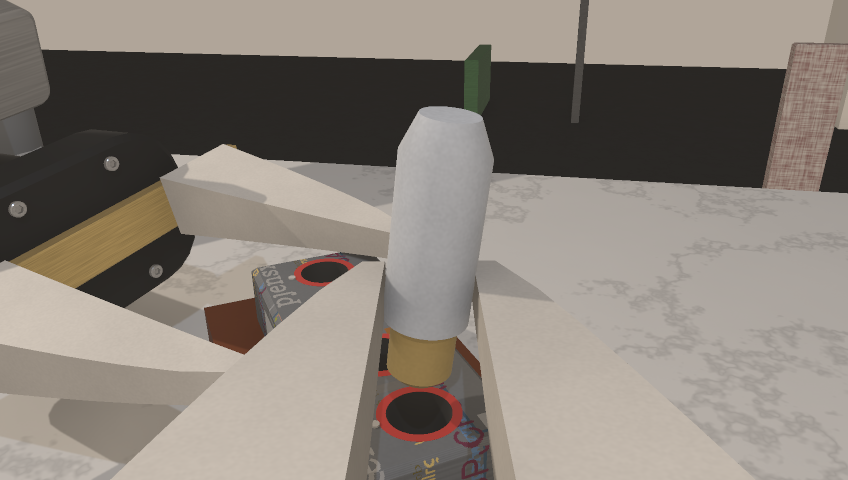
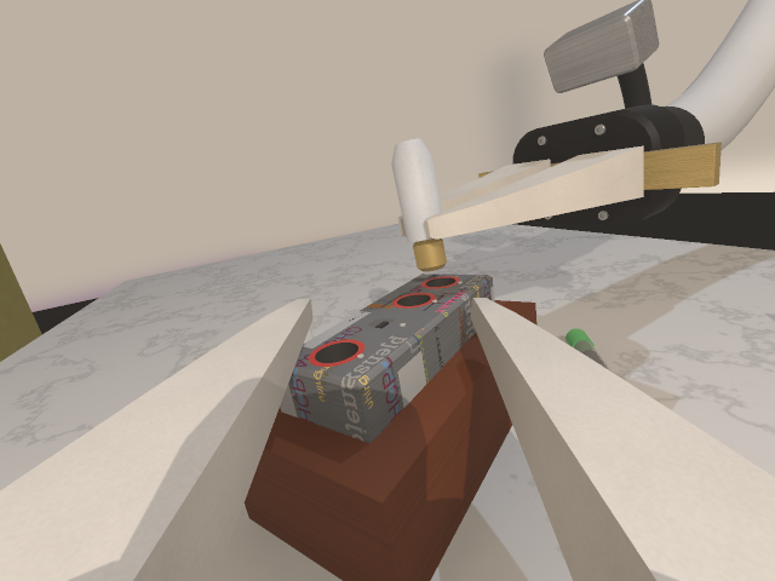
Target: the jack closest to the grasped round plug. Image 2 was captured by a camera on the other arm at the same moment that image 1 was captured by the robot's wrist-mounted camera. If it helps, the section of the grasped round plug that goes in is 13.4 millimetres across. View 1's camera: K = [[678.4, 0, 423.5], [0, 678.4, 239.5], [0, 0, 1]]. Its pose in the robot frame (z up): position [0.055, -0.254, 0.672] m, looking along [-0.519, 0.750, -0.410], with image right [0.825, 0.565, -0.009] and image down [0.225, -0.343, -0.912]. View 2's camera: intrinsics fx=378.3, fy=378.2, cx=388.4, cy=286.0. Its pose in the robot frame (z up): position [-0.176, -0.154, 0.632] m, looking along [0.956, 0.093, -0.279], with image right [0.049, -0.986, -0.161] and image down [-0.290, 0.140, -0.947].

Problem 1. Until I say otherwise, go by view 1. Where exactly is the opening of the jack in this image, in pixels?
(419, 412)
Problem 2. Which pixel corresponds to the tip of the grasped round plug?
(418, 374)
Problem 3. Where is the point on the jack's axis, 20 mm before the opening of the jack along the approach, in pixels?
(418, 328)
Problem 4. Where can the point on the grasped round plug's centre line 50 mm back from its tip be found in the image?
(447, 140)
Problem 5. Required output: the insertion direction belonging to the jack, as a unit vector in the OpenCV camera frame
[0.01, 0.91, 0.41]
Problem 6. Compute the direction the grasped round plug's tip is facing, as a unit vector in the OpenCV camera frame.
[-0.11, 0.90, 0.42]
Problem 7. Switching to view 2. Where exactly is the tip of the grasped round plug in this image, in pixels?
(432, 269)
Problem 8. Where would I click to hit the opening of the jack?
(440, 282)
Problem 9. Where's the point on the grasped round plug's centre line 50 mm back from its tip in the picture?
(410, 154)
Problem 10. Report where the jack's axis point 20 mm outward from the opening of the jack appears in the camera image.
(434, 239)
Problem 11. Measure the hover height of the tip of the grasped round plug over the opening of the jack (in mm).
7 mm
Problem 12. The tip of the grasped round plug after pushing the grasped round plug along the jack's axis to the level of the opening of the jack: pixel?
(434, 284)
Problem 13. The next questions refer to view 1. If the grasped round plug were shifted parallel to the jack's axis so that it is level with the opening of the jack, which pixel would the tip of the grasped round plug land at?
(418, 402)
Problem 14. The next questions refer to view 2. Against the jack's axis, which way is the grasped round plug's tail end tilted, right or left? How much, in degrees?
left, 4 degrees
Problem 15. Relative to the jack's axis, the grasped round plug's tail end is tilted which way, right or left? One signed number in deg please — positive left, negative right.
4
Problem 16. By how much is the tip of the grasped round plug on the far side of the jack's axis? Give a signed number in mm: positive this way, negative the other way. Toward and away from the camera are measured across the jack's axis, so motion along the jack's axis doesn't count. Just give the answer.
-2
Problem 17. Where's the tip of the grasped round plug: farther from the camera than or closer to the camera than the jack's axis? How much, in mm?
closer, 2 mm
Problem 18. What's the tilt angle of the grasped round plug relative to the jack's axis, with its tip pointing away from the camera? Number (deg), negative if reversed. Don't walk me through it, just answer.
-6
